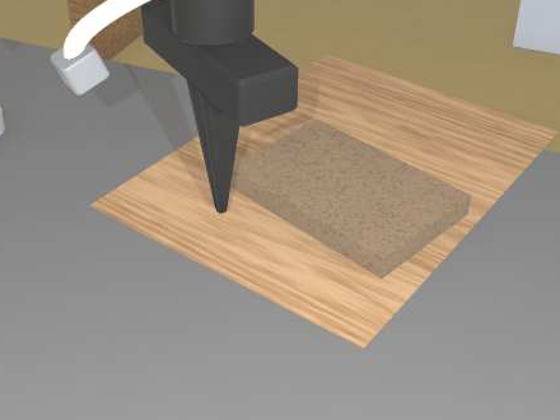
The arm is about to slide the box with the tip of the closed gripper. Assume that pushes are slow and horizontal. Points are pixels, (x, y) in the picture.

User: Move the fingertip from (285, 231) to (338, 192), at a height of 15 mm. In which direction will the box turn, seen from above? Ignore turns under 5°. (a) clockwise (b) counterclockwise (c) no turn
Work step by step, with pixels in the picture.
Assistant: In the picture, it goes mostly right.
The center of mass is at (345, 190). Projected to the push's height, it's at (346, 186).
The push's line passes through the center of mass.
Pushing right, through the center of mass, slides it with almost no turn.
Answer: c
